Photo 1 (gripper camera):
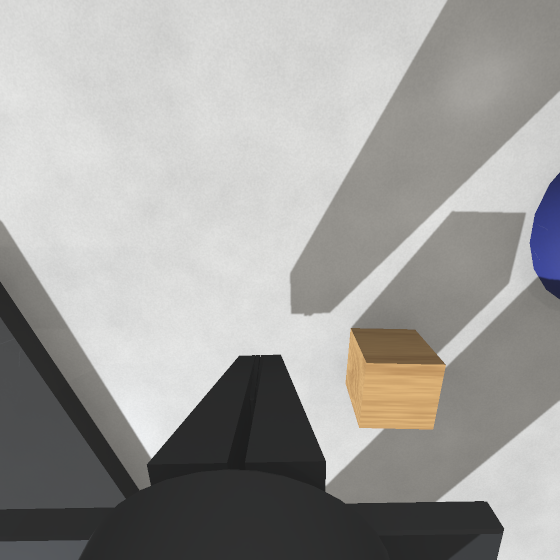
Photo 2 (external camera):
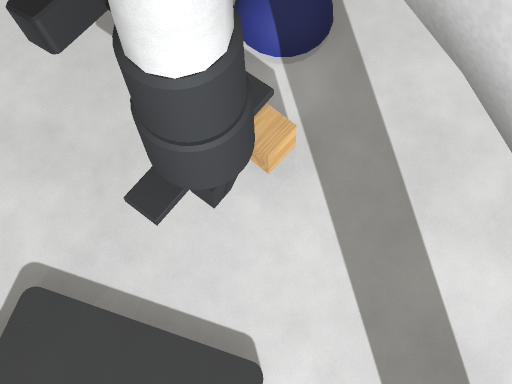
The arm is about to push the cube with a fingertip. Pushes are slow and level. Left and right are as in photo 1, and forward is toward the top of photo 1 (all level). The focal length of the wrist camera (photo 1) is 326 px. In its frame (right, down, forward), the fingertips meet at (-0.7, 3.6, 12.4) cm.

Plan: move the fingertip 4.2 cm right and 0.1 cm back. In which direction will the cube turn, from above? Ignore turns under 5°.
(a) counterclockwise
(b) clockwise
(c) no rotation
c

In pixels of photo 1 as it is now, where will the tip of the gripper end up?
(371, 375)

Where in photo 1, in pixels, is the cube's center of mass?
(389, 375)

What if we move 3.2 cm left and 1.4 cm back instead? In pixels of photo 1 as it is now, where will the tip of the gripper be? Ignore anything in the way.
(180, 403)

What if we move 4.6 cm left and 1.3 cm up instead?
(124, 394)

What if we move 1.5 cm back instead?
(261, 407)

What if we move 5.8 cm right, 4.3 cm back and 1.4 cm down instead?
(391, 436)

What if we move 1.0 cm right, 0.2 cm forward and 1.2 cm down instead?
(288, 353)
